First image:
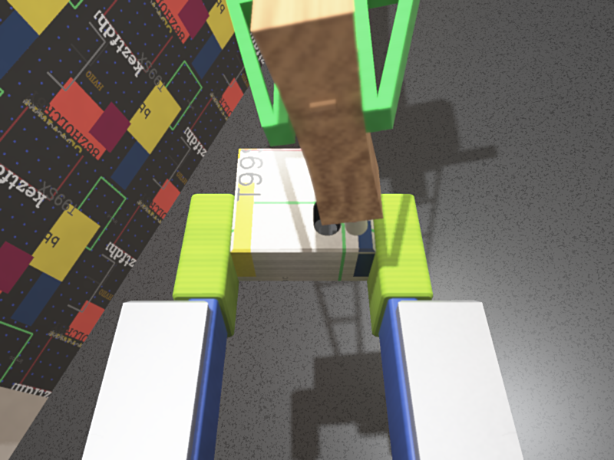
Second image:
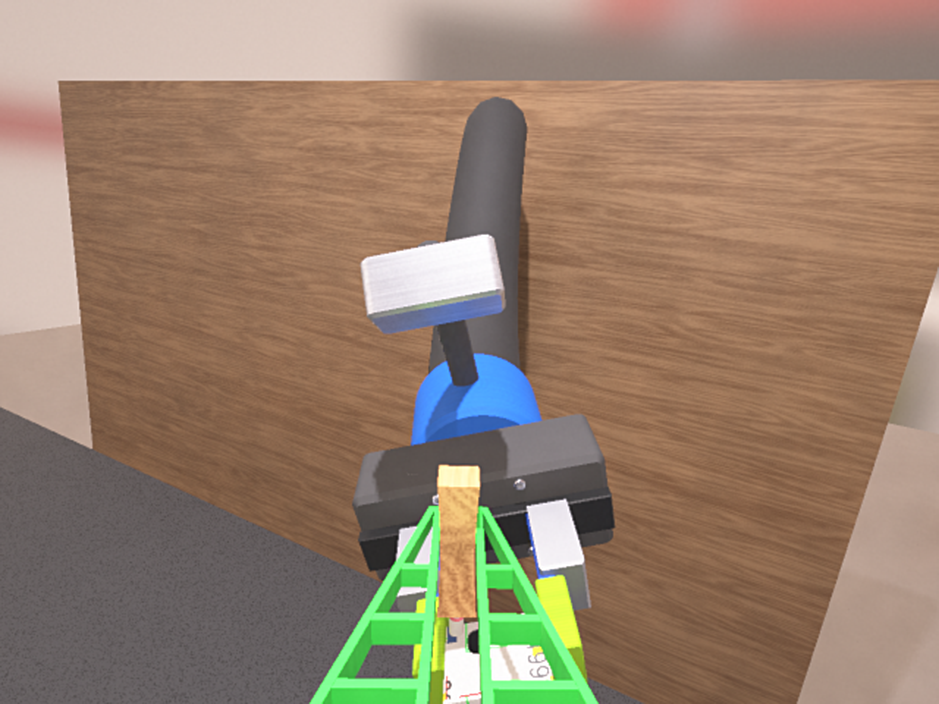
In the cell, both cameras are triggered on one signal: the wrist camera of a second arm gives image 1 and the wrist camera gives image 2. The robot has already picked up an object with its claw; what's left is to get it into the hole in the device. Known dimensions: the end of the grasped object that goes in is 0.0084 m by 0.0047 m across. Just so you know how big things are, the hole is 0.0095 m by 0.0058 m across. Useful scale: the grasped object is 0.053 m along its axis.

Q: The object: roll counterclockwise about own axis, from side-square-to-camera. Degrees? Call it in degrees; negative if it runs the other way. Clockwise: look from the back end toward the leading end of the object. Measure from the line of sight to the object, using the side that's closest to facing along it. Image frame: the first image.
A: -8.1
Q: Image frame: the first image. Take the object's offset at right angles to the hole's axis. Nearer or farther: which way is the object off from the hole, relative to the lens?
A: Nearer
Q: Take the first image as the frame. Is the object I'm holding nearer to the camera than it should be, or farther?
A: It's nearer than it should be.
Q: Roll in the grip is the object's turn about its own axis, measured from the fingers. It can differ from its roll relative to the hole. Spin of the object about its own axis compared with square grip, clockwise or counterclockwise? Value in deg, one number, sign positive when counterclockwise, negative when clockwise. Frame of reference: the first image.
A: 0.0
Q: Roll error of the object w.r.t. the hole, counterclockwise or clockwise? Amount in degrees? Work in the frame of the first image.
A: 0.0 degrees
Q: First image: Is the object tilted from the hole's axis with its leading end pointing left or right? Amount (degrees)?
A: Right, 12.3 degrees
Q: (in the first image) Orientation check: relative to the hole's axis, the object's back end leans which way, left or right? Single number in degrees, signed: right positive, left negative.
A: -12.3
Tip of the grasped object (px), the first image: [356, 219]
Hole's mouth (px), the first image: [326, 216]
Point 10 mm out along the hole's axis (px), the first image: [329, 190]
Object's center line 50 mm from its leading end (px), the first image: [307, 13]
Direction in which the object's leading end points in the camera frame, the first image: [0.21, 0.48, 0.85]
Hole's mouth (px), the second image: [477, 641]
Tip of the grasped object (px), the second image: [456, 627]
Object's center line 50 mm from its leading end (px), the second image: [458, 486]
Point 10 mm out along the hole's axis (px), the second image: [471, 615]
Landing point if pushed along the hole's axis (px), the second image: [458, 636]
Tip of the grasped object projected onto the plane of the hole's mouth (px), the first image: [354, 228]
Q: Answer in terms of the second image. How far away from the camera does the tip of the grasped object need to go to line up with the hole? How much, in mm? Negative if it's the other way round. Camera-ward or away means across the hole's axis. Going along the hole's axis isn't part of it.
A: -4.1
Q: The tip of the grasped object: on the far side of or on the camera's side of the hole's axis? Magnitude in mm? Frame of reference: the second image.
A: Far side, 4.1 mm
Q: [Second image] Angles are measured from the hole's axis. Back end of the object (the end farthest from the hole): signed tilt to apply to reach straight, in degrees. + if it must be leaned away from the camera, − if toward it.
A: 2.5°
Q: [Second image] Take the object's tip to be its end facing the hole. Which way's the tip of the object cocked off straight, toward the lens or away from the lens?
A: Away
